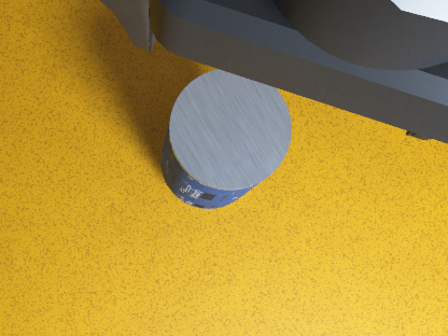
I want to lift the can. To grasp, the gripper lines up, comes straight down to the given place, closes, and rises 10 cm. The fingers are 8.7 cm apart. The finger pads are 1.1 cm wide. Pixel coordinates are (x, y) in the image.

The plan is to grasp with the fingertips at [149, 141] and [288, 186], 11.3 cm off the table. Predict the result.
The fingers miss it, and close on air.
